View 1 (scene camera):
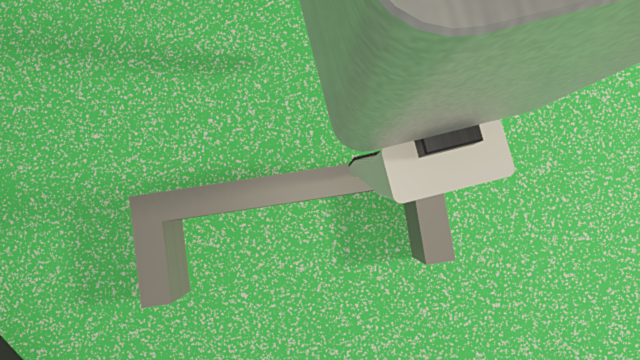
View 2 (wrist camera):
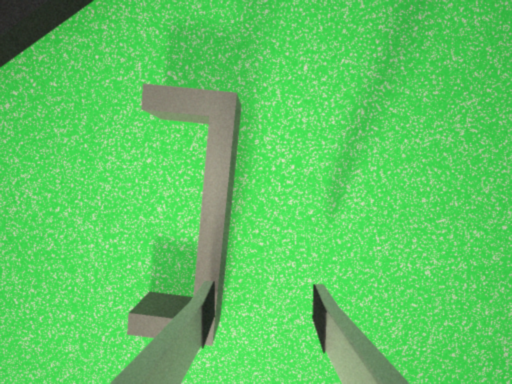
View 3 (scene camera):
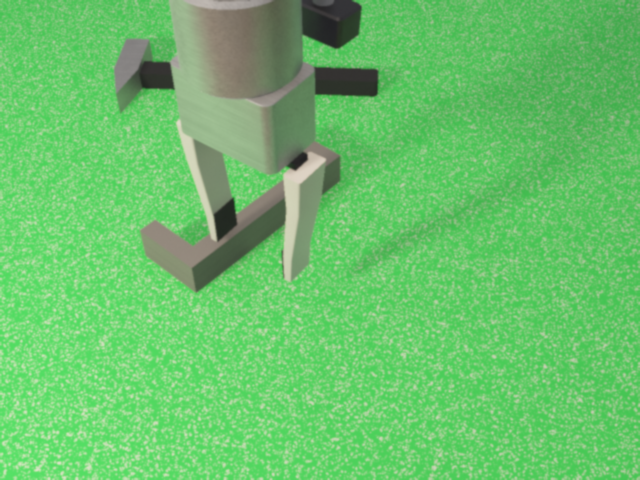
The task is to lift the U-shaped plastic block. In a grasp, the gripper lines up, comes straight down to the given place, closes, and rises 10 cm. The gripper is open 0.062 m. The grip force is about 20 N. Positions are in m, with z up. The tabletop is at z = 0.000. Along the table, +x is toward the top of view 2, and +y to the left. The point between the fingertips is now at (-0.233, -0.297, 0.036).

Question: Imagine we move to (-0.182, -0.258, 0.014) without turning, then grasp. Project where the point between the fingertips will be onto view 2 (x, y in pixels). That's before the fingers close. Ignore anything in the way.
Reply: (209, 214)

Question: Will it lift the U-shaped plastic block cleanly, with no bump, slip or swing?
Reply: Yes

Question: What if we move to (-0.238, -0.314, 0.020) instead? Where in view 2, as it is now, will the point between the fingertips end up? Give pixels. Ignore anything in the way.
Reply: (287, 294)
